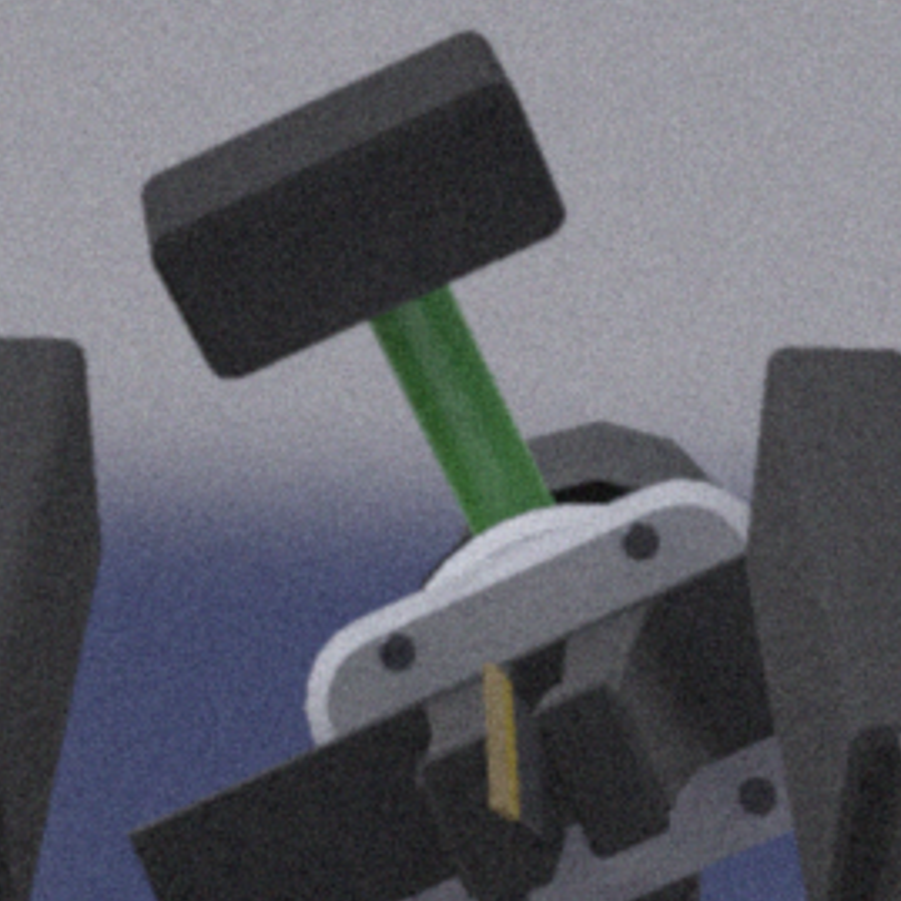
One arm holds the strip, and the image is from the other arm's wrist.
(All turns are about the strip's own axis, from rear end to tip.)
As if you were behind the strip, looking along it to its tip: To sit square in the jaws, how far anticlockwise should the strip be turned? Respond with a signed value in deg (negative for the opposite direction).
-20

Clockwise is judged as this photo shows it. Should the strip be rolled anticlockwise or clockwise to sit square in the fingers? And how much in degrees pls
20 degrees anticlockwise

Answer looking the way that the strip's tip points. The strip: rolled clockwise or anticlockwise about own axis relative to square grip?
anticlockwise
